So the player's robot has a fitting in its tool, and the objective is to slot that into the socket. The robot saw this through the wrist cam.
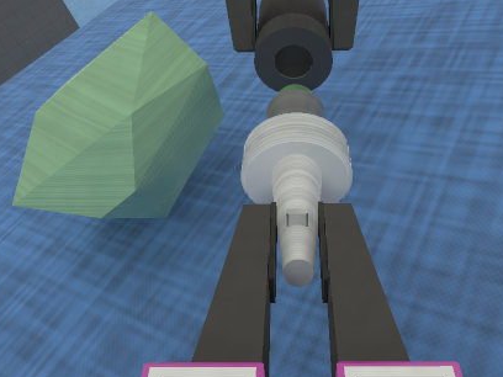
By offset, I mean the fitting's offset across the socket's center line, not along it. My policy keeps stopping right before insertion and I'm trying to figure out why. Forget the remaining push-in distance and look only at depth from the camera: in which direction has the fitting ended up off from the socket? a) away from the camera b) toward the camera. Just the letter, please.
a
